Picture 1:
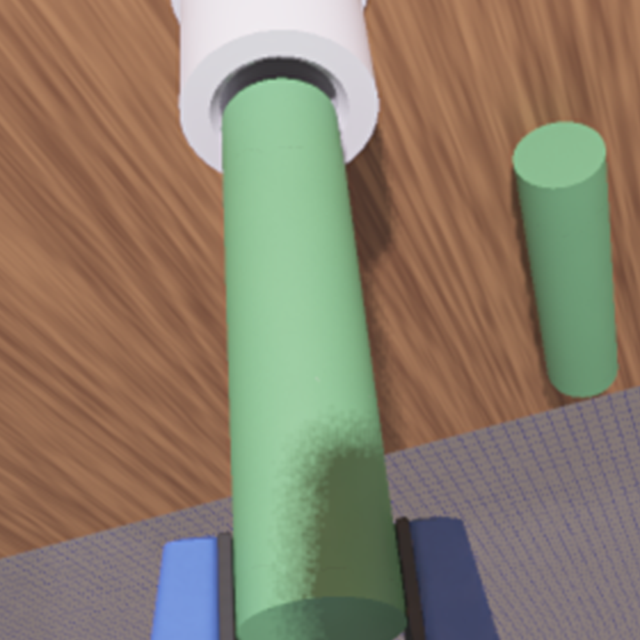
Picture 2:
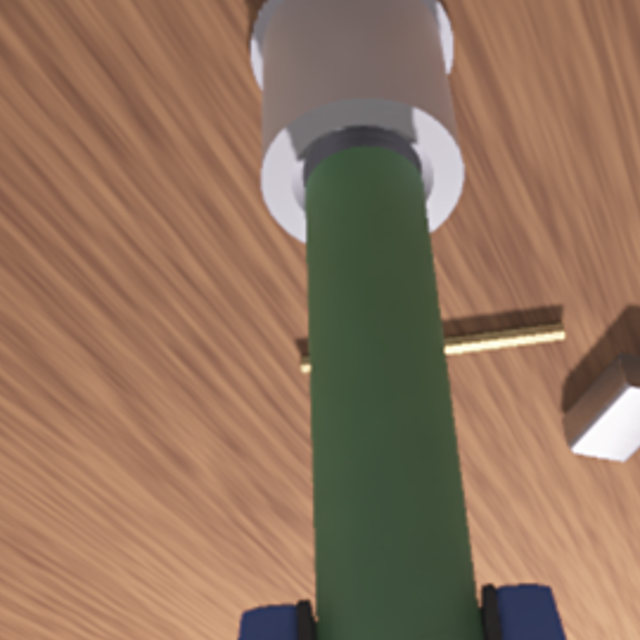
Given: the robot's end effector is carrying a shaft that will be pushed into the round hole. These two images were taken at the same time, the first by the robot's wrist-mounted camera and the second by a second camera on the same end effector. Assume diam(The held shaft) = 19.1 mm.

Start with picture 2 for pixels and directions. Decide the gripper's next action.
It's lined up and straight, so guide it straight in.
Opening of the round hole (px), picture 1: [279, 113]
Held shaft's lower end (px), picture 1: [280, 127]
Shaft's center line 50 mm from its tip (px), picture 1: [301, 379]
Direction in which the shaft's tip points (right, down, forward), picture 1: [-0.08, -0.80, 0.60]
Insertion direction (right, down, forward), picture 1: [-0.08, -0.80, 0.60]
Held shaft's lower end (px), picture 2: [364, 194]
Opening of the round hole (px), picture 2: [363, 182]
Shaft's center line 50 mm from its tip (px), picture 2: [385, 454]
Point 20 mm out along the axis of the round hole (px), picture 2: [370, 271]
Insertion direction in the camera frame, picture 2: [-0.08, -0.80, 0.60]
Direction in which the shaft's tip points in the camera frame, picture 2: [-0.08, -0.80, 0.60]
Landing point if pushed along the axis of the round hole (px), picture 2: [363, 181]
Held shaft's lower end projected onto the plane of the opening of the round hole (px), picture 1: [279, 114]
